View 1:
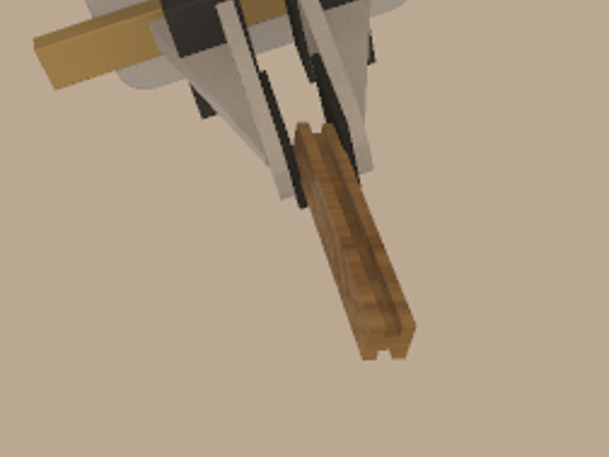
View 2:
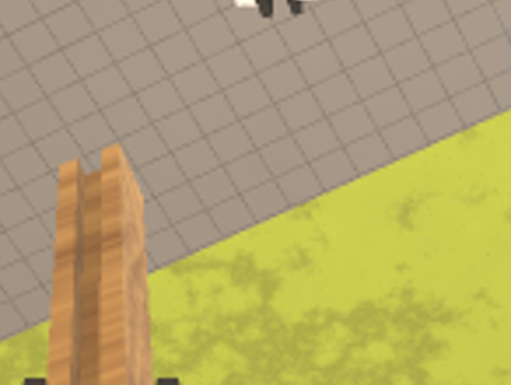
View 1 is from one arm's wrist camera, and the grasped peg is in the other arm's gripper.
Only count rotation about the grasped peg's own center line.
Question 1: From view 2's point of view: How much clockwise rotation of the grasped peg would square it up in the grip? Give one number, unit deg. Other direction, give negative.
22

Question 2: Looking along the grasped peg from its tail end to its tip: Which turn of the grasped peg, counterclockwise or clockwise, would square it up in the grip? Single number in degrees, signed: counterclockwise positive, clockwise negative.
-22

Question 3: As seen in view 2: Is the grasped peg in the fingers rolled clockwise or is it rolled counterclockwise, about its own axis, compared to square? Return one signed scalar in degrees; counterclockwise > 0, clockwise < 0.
22

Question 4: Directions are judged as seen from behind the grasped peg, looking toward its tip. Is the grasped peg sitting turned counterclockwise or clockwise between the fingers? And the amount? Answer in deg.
22° counterclockwise
